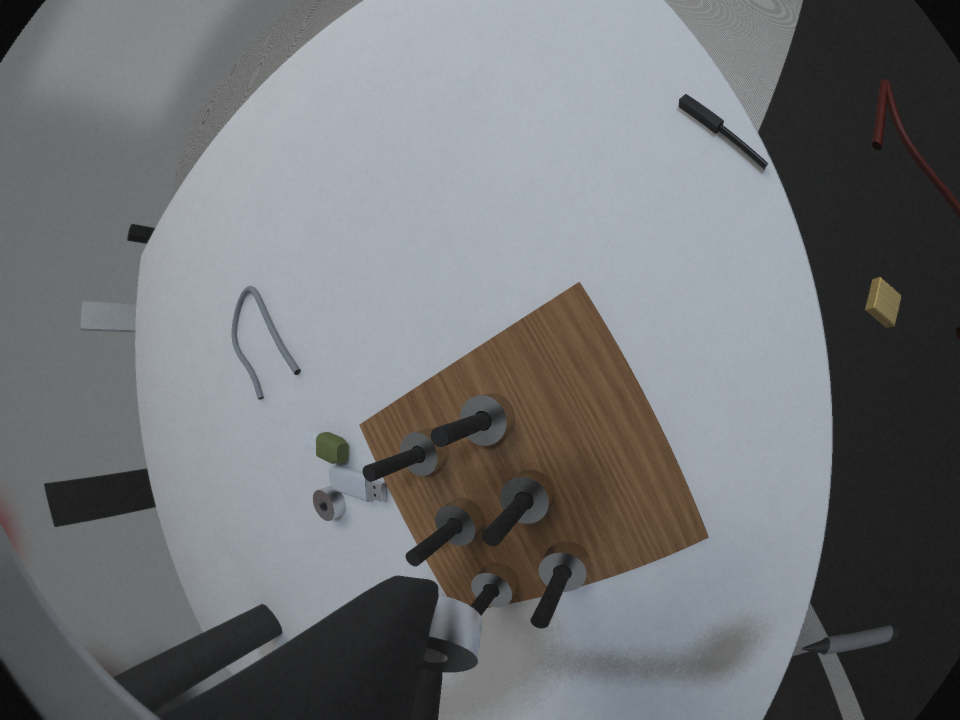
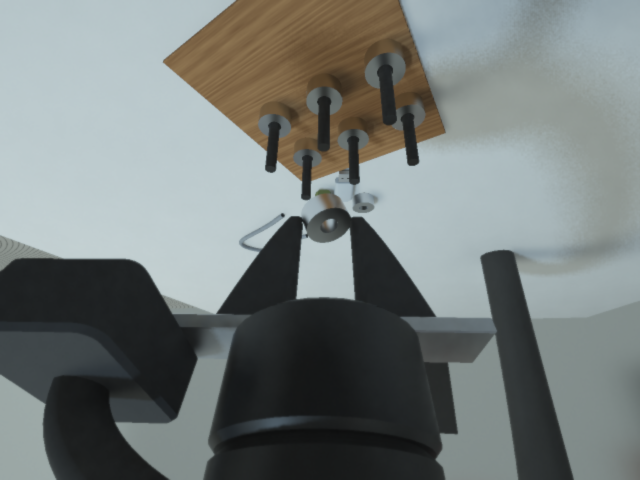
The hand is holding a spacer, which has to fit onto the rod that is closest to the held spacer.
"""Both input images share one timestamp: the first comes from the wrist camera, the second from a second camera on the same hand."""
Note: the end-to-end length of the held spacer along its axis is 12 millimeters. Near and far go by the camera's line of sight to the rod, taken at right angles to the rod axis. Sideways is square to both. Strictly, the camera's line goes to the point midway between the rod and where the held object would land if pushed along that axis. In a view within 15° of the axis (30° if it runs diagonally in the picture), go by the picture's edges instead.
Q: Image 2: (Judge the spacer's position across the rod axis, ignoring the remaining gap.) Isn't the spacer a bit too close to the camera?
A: Yes
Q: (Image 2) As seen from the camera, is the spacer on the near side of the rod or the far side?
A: near
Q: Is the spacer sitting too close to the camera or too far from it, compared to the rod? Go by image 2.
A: Too close
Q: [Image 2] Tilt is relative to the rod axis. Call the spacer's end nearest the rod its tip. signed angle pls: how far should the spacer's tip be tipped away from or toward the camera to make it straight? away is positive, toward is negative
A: -20°
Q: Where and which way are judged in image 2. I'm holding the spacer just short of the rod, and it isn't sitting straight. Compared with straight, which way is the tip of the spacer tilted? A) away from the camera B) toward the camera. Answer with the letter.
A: A
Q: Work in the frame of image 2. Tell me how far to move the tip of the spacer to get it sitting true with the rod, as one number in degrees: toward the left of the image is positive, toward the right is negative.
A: -17°
